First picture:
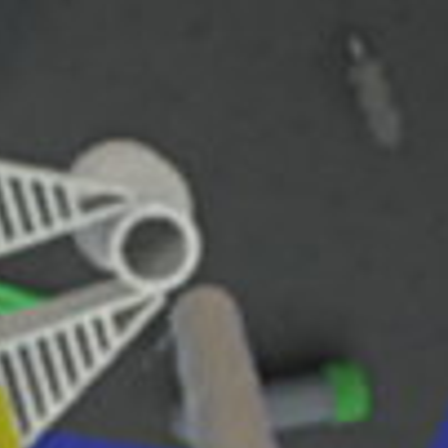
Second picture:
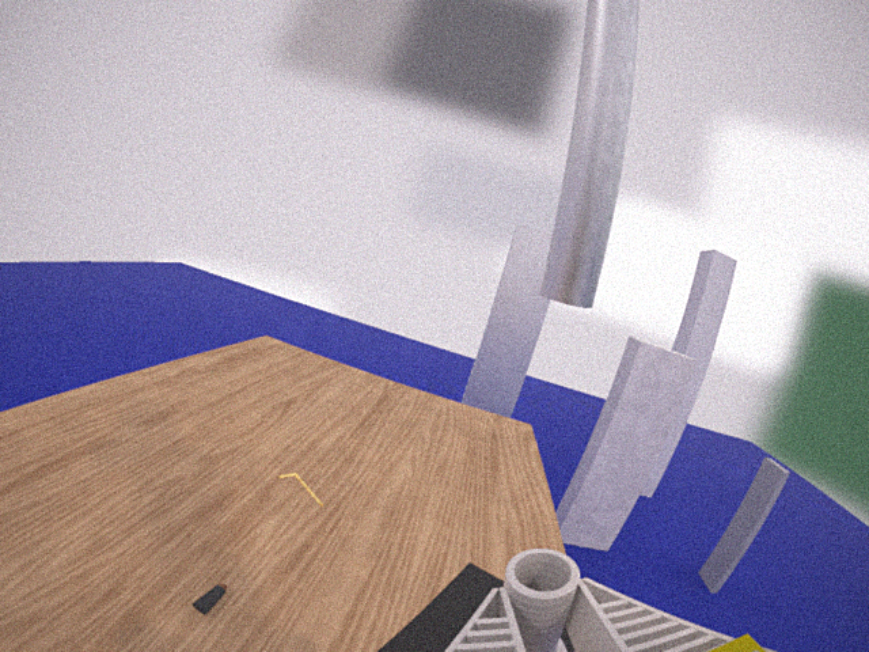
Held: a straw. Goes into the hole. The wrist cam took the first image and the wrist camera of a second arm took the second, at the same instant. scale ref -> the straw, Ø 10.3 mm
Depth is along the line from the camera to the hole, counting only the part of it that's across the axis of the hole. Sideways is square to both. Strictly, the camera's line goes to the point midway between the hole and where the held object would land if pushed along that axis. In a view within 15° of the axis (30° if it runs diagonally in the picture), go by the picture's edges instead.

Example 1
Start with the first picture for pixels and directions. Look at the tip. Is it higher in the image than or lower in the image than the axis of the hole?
higher
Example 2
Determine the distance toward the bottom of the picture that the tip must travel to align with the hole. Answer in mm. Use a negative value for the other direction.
2.2
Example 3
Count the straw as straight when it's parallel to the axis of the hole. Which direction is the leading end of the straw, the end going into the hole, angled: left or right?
right
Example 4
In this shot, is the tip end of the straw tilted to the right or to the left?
It's tilted to the right.
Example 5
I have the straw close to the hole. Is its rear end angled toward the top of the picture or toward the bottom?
Bottom
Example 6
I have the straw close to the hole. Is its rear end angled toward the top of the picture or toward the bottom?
Bottom
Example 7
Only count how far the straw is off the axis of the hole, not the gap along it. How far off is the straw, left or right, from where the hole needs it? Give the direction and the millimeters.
1.1 mm left
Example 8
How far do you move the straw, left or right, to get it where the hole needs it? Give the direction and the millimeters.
1.1 mm right
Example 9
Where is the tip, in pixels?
[204, 316]
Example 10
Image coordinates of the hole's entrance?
[154, 248]
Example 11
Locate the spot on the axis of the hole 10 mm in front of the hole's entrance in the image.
[161, 258]
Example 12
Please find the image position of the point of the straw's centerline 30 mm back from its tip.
[226, 413]
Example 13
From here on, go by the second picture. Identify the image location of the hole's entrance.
[543, 571]
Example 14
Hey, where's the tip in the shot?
[566, 300]
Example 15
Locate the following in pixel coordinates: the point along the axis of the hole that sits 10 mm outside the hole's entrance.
[549, 541]
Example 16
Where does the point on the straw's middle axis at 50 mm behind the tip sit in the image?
[610, 46]
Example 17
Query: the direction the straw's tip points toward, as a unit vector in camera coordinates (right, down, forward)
[-0.17, 0.95, 0.27]
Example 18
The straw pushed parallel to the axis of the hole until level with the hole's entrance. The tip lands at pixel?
[534, 573]
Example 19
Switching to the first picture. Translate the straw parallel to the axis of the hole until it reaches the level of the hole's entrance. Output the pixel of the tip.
[149, 238]
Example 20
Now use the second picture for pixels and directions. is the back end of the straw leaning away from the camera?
no
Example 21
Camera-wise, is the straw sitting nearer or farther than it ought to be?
nearer
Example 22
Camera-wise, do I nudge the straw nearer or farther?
farther
